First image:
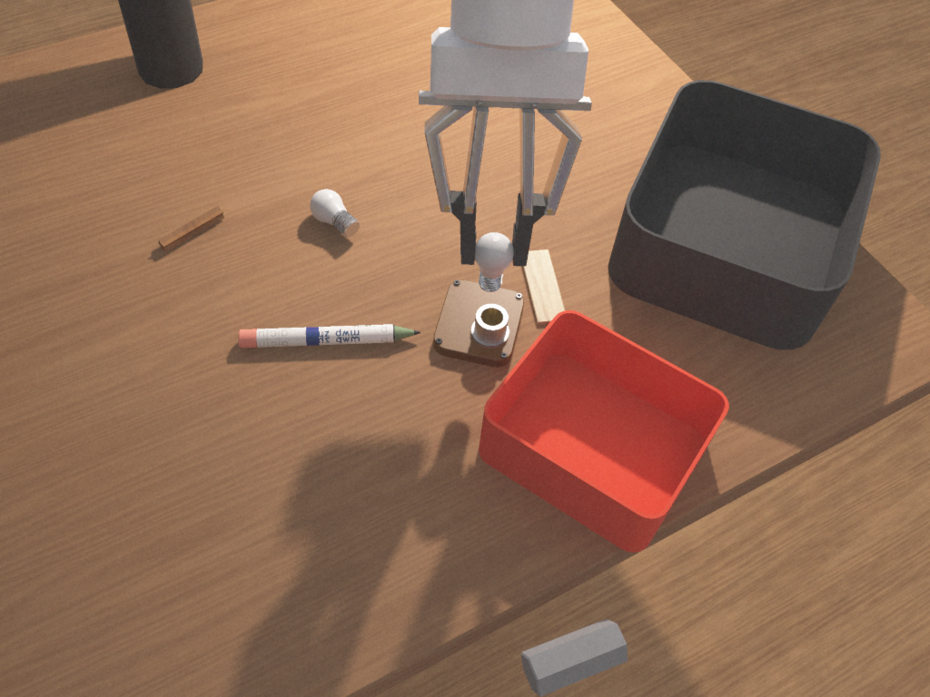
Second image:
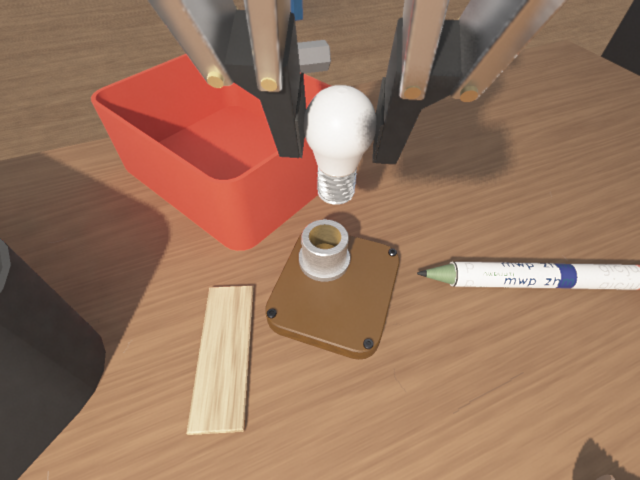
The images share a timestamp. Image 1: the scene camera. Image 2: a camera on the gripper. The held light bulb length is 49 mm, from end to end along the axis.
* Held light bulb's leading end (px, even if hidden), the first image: (489, 284)
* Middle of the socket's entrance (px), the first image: (492, 316)
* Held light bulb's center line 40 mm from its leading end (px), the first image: (494, 247)
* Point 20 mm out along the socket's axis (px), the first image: (494, 300)
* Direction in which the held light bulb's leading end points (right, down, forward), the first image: [-0.06, 0.57, 0.82]
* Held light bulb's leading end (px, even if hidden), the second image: (335, 192)
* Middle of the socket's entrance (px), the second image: (325, 236)
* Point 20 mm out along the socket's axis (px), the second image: (325, 210)
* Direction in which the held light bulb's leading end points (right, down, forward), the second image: [-0.01, 0.64, 0.77]
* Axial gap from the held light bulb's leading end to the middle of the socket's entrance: 35.5 mm
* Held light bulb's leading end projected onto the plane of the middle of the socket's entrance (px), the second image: (332, 241)
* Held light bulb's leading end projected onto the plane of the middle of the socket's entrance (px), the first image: (486, 313)
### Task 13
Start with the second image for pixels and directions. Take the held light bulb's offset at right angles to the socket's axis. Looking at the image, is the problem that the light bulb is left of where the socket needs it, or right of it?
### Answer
It's right of it.
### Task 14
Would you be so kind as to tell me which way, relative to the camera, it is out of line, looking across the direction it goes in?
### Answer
Toward the camera
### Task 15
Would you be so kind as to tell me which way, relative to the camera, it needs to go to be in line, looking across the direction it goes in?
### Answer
Away from the camera
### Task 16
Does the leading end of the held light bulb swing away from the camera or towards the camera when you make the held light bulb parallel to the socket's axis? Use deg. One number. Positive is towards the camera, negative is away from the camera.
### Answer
0
